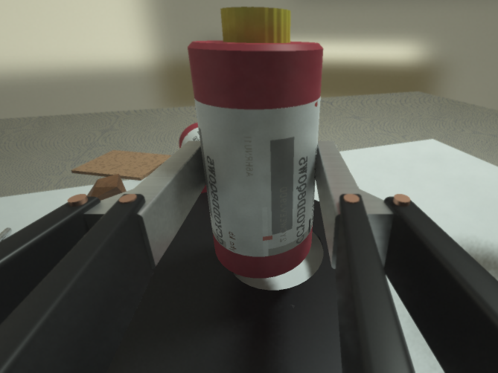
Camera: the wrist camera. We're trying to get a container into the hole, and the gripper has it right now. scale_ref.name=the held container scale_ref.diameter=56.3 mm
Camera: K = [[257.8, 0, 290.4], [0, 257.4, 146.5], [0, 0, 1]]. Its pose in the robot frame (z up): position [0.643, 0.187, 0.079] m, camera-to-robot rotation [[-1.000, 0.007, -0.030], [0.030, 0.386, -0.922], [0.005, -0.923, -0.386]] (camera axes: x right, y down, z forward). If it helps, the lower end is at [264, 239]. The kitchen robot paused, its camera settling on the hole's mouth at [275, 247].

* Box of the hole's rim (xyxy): [226, 217, 323, 289]
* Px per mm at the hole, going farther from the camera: 1.1
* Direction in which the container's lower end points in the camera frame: [-0.01, 0.92, 0.40]
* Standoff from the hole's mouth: 22.3 mm
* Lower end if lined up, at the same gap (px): [274, 221]
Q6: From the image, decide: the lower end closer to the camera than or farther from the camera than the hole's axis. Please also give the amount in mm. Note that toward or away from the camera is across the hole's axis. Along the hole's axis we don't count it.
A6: 16.6 mm closer
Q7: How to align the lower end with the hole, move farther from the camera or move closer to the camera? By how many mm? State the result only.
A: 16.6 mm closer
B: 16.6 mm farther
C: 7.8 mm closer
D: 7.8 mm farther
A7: B
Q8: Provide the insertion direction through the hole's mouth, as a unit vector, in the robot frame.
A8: [0.00, 0.00, -1.00]
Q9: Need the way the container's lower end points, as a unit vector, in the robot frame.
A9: [0.01, -0.02, -1.00]
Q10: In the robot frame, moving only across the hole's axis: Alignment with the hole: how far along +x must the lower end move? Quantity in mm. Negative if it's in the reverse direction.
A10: -6.0
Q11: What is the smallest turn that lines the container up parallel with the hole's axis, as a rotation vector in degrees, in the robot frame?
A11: [1, 1, 0]
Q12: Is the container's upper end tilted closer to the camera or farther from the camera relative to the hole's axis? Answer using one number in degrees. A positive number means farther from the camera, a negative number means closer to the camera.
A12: -1
